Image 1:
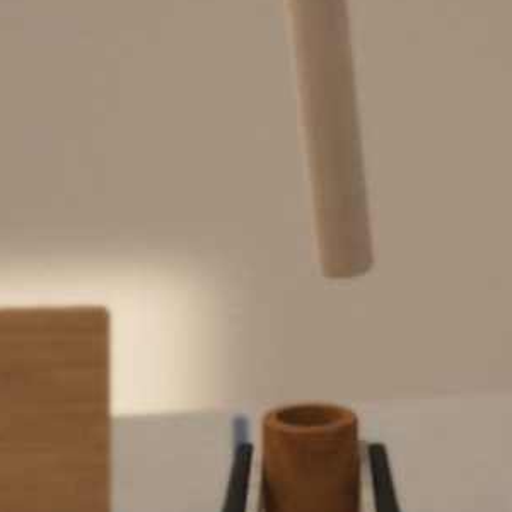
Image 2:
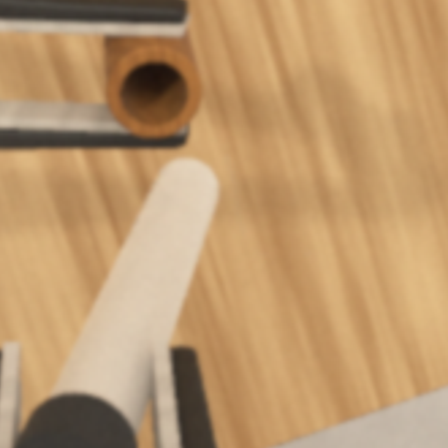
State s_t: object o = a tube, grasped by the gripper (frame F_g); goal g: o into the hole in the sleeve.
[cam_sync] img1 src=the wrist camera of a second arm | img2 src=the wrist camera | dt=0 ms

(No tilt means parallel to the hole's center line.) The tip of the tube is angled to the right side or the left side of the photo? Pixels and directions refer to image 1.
It is angled to the right side.

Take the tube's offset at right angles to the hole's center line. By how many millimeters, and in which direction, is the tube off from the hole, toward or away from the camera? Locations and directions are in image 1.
3.9 mm away from the camera

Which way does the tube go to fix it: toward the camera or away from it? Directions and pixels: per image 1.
Toward the camera, 3.9 mm.

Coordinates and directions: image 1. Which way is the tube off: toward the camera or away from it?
Away from the camera, 3.9 mm.

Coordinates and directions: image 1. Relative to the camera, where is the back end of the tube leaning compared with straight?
Toward the camera

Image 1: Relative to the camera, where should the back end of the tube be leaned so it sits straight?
Away from the camera

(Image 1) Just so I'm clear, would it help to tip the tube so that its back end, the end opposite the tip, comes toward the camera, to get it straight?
No

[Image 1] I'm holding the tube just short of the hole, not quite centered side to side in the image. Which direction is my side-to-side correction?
Leftward.

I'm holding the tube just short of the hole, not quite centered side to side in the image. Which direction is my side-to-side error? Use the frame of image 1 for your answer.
Rightward.

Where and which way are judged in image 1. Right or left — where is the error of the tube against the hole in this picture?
Right
